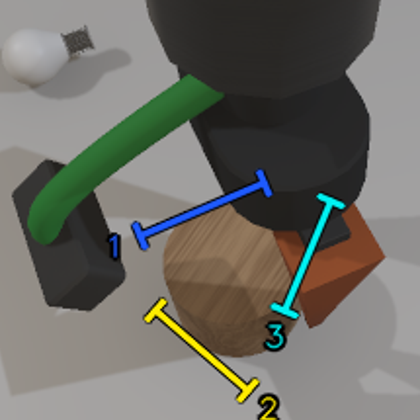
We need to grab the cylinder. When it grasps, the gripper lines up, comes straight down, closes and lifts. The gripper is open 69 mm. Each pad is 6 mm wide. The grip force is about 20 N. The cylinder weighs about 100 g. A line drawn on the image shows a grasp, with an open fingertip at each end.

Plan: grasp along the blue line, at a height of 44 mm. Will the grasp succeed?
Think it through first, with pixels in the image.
Open fingertips: (140, 235) and (264, 183)
Way in: clear.
The fingers overlap it by 2 mm from their tips.
They meet a corner or a slope.
That's too steep for friction to hold.
Answer: No
